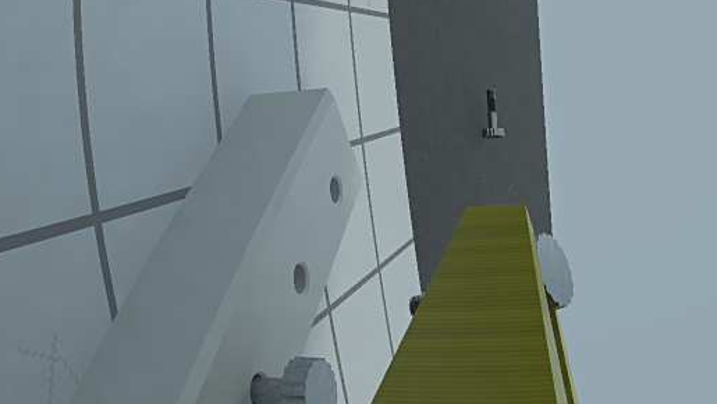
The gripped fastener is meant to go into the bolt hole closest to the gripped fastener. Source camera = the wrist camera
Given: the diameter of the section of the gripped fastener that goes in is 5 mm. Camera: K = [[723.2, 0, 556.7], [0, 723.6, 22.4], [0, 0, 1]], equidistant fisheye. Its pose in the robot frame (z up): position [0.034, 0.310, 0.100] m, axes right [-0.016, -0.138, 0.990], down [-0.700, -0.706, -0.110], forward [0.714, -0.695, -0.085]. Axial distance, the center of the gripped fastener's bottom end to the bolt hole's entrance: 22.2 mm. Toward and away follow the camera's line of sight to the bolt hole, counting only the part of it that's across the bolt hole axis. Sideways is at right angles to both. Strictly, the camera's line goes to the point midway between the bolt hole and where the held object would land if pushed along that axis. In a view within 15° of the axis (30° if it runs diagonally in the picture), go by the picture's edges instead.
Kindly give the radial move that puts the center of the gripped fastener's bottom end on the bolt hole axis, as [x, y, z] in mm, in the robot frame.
[5.6, 1.1, 0.0]
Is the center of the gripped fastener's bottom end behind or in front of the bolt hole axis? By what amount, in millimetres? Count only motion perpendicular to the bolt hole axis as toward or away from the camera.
1.4 mm in front
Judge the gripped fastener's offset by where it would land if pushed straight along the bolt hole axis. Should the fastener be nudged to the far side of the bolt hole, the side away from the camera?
Yes
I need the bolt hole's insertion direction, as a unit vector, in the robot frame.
[0.00, 0.00, -1.00]
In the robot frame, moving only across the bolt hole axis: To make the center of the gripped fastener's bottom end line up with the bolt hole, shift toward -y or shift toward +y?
+y
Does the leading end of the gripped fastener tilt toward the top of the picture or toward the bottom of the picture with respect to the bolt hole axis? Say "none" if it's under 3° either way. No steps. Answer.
down
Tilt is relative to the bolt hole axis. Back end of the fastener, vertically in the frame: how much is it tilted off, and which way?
12°, up
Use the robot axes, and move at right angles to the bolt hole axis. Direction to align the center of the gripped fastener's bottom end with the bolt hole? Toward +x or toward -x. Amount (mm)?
5.6 mm +x
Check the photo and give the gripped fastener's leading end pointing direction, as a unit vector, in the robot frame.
[-0.06, -0.35, -0.94]
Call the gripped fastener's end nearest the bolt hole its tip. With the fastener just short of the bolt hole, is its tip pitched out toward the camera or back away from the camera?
Back away from the camera
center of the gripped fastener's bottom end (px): (417, 309)
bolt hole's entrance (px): (301, 278)
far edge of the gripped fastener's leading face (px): (425, 308)
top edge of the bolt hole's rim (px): (301, 263)
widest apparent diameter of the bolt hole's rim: 30 px
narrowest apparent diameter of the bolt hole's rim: 13 px
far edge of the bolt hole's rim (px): (308, 279)
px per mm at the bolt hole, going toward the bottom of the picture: 5.5
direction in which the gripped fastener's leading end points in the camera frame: [-0.88, 0.39, 0.27]
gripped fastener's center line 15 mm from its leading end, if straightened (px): (504, 306)
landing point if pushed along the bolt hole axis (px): (299, 309)
